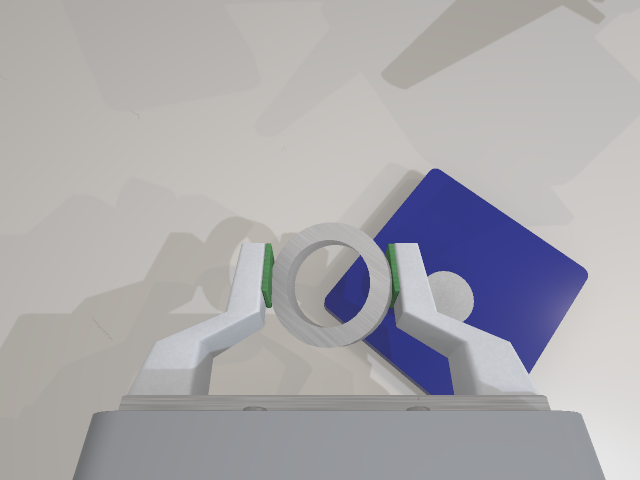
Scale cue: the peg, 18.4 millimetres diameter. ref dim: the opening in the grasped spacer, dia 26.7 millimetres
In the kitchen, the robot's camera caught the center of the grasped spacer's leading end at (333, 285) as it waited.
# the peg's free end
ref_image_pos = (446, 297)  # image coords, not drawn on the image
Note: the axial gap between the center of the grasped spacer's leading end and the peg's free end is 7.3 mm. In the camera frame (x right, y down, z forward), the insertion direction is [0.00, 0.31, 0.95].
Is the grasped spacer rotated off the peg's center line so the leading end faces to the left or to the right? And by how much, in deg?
19° right

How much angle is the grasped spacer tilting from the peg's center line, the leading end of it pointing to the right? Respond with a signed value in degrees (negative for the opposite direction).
+19

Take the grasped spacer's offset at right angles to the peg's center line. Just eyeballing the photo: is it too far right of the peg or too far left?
It's too far left.

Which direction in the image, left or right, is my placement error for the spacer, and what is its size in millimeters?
Left, 38.6 mm

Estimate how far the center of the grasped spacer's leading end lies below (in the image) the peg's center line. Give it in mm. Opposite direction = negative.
-2.7

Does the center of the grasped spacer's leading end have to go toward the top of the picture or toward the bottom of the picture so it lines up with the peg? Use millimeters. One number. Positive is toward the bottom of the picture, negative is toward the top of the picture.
+2.7

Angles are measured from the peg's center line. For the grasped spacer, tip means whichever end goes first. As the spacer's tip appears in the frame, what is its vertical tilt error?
Tip tilted up

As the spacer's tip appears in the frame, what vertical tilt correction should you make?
Tip tilted down

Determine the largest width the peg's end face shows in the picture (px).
57

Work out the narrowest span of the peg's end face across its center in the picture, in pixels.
51

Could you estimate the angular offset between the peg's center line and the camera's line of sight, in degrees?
21

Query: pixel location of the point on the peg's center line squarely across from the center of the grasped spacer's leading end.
(454, 293)

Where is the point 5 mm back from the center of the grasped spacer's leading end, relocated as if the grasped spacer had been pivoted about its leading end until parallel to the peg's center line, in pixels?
(333, 282)

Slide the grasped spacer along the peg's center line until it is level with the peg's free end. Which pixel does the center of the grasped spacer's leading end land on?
(332, 289)
